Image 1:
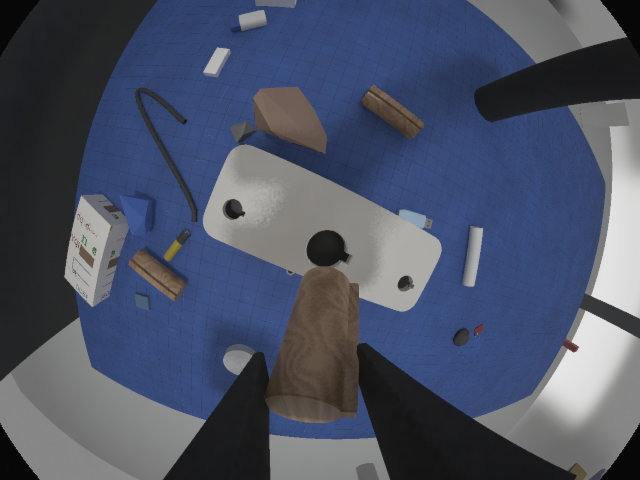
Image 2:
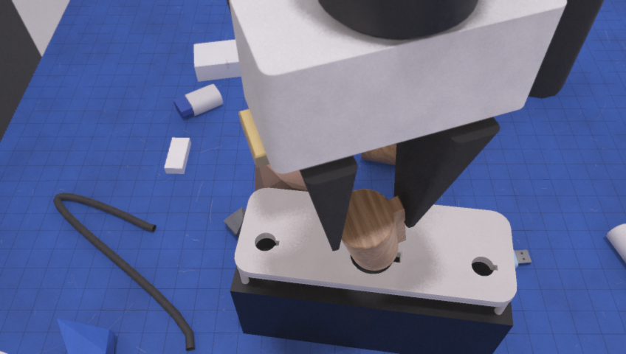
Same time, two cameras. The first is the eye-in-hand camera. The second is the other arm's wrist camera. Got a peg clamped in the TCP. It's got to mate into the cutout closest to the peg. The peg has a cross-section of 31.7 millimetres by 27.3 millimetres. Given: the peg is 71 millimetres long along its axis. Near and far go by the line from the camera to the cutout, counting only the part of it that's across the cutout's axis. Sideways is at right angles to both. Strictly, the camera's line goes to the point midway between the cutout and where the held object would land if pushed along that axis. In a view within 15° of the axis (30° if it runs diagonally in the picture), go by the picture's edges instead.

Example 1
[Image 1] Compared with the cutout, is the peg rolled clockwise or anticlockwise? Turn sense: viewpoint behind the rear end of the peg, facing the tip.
anticlockwise

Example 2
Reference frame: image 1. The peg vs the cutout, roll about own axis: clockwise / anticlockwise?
anticlockwise

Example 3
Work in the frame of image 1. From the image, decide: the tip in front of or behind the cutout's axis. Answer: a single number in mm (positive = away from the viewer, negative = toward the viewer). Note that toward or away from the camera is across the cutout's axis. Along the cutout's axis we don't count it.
+8.4

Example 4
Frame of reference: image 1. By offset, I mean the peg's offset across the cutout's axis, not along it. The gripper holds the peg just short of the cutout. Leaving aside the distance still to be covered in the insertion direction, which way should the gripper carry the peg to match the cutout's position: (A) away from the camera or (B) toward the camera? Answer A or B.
B

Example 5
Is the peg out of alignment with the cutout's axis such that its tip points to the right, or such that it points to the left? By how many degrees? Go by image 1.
20 degrees right

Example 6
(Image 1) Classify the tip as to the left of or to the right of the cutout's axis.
left

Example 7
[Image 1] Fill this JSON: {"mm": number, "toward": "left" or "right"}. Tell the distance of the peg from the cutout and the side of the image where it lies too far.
{"mm": 11.0, "toward": "left"}

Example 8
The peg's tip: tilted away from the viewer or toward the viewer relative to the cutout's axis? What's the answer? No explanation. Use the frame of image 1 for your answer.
toward

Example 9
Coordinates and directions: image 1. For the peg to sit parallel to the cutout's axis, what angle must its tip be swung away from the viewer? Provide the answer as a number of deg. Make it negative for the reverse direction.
+8
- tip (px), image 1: [325, 286]
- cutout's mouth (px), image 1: [326, 250]
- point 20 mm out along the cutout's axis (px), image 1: [332, 258]
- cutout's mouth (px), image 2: [371, 253]
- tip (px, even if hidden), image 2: [374, 246]
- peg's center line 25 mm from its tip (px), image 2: [370, 238]
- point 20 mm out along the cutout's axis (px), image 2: [374, 237]
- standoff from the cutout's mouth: 32.7 mm
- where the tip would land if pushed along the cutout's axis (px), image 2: [370, 273]
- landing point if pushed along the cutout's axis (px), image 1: [318, 268]
